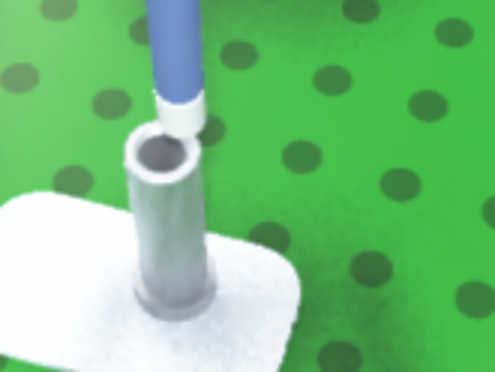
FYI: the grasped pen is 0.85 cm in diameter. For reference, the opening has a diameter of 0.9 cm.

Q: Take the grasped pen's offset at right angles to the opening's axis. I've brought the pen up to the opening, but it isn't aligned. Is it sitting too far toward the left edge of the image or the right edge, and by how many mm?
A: The right edge, 4.1 mm
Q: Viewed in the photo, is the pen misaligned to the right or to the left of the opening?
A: Right
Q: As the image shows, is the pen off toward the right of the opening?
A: Yes
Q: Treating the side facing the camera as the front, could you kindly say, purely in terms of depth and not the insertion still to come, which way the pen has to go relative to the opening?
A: Toward the back
